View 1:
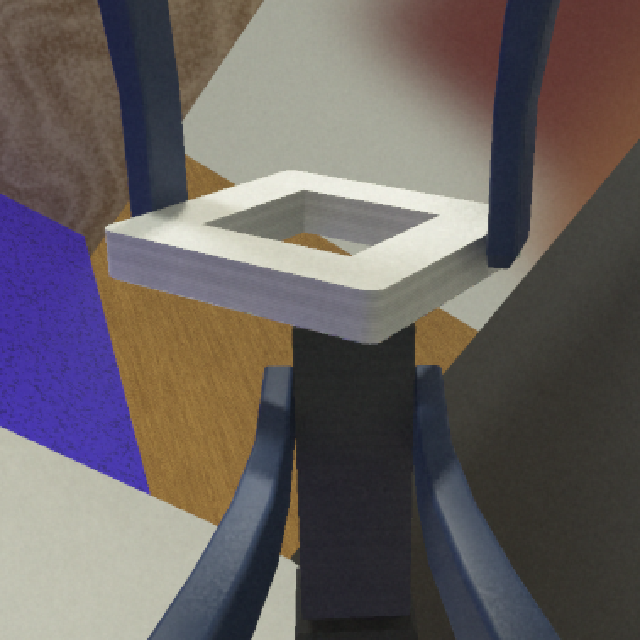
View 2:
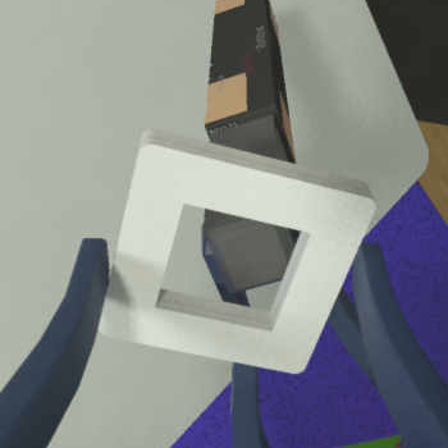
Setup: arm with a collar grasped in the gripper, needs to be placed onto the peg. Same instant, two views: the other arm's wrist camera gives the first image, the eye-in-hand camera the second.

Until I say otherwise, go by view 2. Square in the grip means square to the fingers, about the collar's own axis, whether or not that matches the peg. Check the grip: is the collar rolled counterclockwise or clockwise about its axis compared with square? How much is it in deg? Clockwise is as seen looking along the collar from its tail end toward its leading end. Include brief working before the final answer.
Across its leading end, its midline runs from (121,227) to (333,275)
Square in the fingers, that would run from (119,252) to (339,252)
So it's rolled about 15° clockwise
=> Clockwise, 15 deg
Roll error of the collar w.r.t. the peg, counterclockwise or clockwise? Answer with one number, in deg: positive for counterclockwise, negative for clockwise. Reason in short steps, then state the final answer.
Across its leading end, its midline runs from (121,227) to (333,275)
Matched to the peg, that would run from (128,282) to (336,220)
So it's rolled about 35° clockwise
=> -35
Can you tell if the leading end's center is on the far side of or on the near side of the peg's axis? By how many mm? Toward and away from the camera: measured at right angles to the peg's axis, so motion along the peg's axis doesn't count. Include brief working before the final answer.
View 2: leading end at (230,252), peg at (255,259)
View 1: leading end at (324,265), peg at (351,291)
Let g be the gap along the axis, d the offset away from view 2's camera, and s the offset to the right in view 2
s ≈ -4.5 mm
In view 2 it looks -1.4 mm out along the axis: 0.55 g + 0.83 d + 0.02 s = -1.4
In view 1 it looks 3.3 mm out along the axis: 0.94 g - 0.31 d - 0.09 s = 3.3
Solving: g = 2.1 mm, d = -3.0 mm
=> Near side, 3.0 mm
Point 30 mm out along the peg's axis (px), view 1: (349,39)
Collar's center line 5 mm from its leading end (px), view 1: (324,227)
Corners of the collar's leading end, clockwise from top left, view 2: (144,125), (373,182), (299,354), (101,314)
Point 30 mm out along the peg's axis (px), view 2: (258,369)
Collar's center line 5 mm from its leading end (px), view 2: (230,268)
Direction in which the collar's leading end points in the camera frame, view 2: [-0.03, -0.59, 0.81]
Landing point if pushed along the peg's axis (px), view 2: (230,245)
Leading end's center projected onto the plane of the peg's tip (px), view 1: (324,281)
